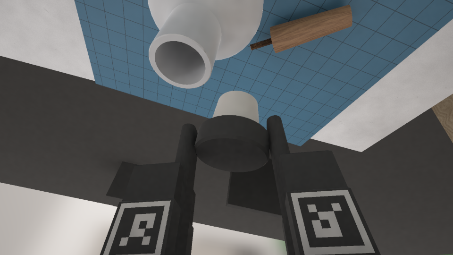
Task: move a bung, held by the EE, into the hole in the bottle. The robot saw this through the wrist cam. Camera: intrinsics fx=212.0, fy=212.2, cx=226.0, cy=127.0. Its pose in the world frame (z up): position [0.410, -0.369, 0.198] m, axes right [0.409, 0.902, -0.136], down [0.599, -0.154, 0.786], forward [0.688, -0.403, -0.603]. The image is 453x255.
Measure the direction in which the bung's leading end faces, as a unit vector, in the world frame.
[-0.04, 0.01, -1.00]

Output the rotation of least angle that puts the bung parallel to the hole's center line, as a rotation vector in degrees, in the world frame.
[-1, -2, 0]

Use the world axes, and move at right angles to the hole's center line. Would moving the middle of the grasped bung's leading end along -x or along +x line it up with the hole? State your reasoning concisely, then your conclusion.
Move right ≈ -30.5 mm, along [0.63, 0.77, 0.00]
Move farther from the camera ≈ -10.1 mm, along [0.77, -0.63, 0.00]
x: -30.5 × 0.63 + -10.1 × 0.77 = -27.0 mm
Final answer: -x

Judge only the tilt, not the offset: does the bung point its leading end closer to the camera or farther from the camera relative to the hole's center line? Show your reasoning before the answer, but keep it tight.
If it were straight, the bung would be seen about 46° from end-on
It's seen about 49° from end-on
Its rear end leans 49 - 46 = 3° farther from the camera, so its leading end points closer to the camera
Final answer: Closer

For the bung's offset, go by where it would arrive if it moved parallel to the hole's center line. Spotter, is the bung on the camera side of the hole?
No

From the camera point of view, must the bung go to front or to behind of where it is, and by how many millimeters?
To front, 10.1 mm

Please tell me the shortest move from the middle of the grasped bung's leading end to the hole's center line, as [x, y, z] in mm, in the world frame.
[-27.1, -17.2, 0.0]
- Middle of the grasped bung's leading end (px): (237, 105)
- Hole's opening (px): (180, 64)
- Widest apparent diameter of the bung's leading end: 40 px
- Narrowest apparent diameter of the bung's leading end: 26 px
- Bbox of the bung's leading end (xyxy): [218, 90, 257, 117]
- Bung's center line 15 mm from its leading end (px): (234, 130)
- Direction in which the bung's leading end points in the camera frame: [0.13, -0.81, 0.57]
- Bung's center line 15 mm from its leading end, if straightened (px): (234, 129)
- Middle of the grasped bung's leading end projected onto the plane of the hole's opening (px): (238, 98)
